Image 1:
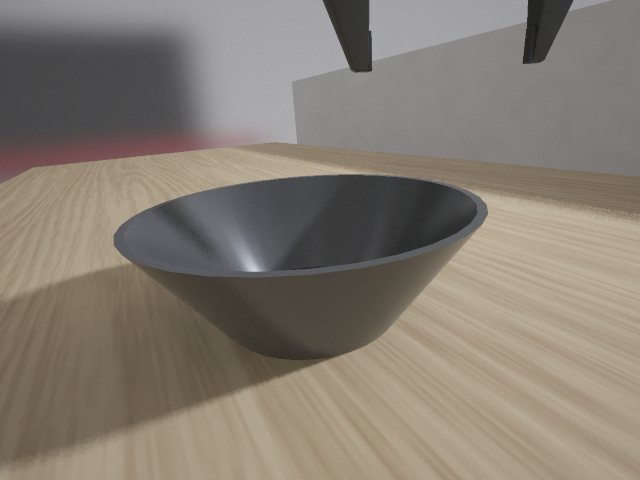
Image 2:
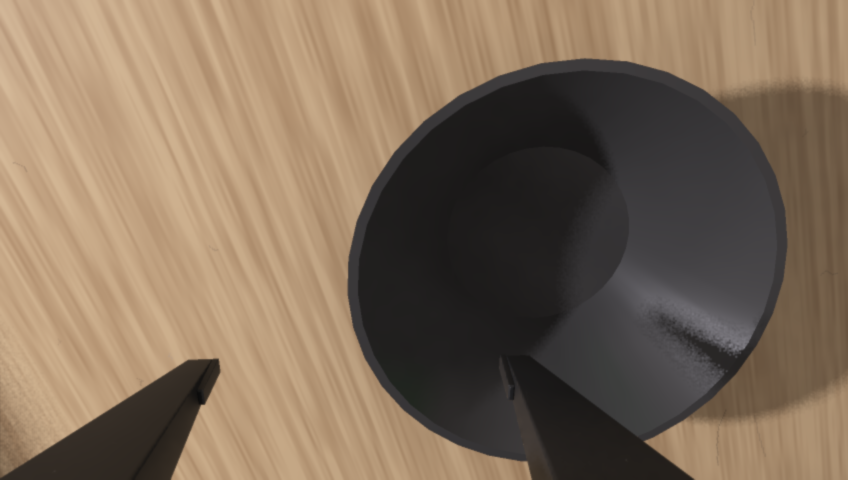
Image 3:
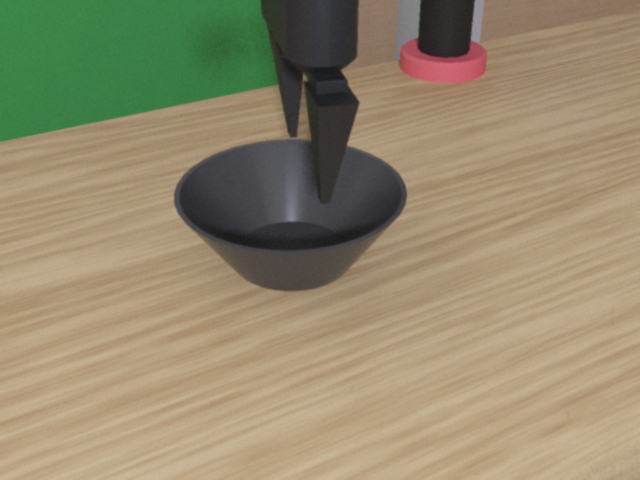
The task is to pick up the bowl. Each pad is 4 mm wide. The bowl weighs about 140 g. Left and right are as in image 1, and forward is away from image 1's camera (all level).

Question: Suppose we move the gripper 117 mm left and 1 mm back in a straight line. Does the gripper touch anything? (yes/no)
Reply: no
